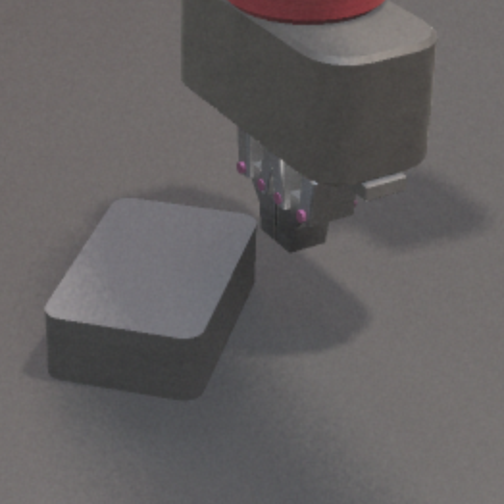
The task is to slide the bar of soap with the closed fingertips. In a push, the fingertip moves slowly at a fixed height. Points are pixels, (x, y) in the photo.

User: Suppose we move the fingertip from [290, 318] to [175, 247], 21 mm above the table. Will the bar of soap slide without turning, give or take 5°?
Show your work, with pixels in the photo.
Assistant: In the photo, it goes mostly left.
The center of mass is at [155, 293]. Projected to the push's height, it's at [155, 273].
The push's line passes above the center of mass.
Pushing left, above the center of mass, turns it counterclockwise.
Answer: No
